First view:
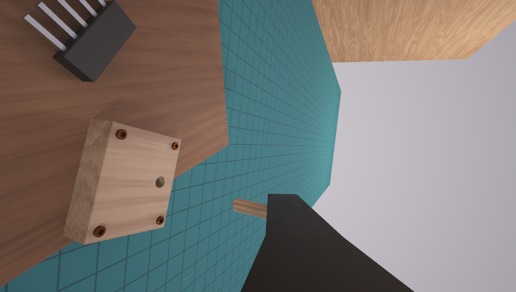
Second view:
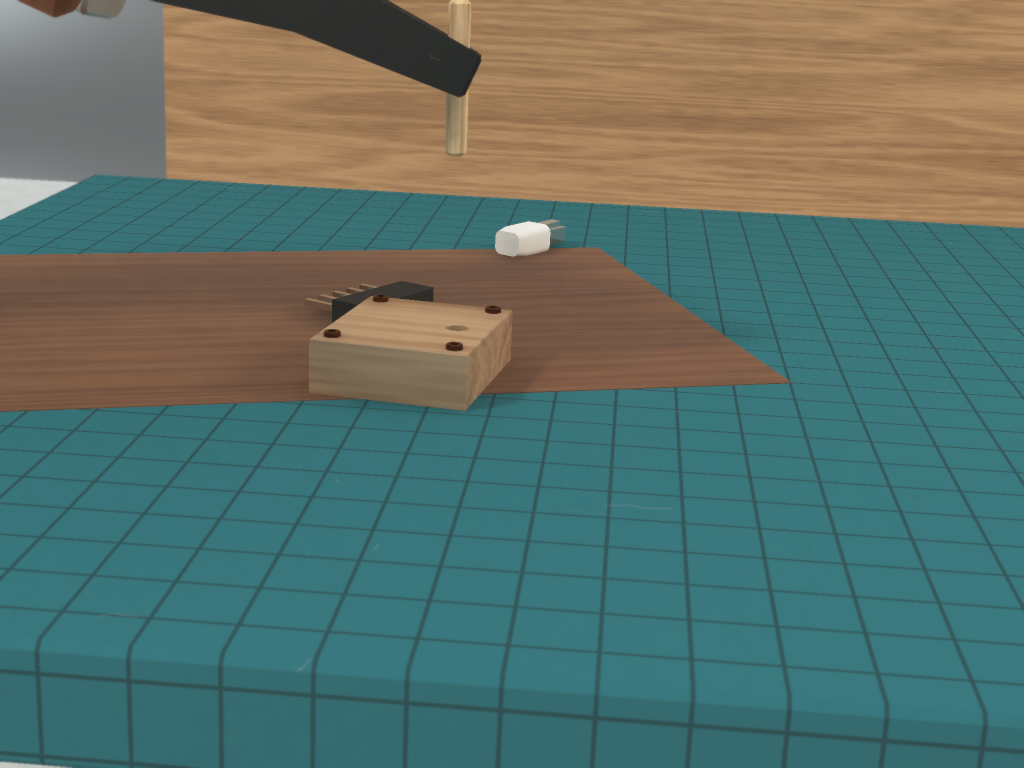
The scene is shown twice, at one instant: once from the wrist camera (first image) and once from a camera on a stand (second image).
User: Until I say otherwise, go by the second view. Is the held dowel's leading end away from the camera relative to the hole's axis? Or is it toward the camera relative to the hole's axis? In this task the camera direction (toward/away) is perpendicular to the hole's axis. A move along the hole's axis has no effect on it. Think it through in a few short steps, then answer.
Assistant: The second view: tip at (455, 155), hole at (457, 327)
The first view: tip at (234, 204), hole at (160, 182)
Let g be the gap along the axis, d the offset away from the second view's camera, and s the offset to the right in the second view
s ≈ -2.4 mm
In the second view it looks 53.4 mm out along the axis: 0.97 g + 0.26 d = 53.4
In the first view it looks 2.2 mm across the axis (down is positive): -0.91 d - 0.41 s = 2.2
Solving: g = 55.4 mm, d = -1.3 mm
=> toward
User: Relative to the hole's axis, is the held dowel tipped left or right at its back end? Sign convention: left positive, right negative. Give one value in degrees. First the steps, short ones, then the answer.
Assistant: Tip at (455, 155)
30 mm back along its center line: (458, 57)
If it were straight, that would be at (458, 57)
The difference has a component of 0.4 px left
At about 3.28 px/mm, that's 0.4 / 3.28 = 0.1 mm
Its back end leans asin(0.1 / 30) = 0° that way
=> 0
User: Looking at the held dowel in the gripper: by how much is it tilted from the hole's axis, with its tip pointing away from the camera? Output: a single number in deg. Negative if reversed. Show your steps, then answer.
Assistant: If it were straight, the held dowel would be seen about 81° from end-on
It's seen about 81° from end-on
Its back end leans 81 - 81 = 0°
=> 0
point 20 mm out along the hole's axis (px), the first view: (185, 187)
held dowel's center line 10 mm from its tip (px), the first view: (251, 208)
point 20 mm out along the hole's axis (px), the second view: (459, 266)
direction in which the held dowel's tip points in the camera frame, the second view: [-0.04, 0.95, 0.29]
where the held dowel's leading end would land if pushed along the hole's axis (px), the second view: (449, 328)
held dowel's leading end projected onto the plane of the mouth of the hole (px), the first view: (157, 185)
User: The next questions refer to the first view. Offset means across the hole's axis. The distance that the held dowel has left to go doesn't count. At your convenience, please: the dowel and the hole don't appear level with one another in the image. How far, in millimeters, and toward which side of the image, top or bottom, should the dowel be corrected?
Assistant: Toward the top, 2.3 mm
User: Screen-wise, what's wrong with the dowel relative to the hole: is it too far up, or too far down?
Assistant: It's too far down on the screen.
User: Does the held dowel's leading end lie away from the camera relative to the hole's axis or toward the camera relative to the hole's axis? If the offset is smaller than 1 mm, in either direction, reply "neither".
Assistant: toward
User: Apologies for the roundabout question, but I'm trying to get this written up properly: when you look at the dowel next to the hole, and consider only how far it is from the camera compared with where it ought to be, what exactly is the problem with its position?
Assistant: It's too close to the camera
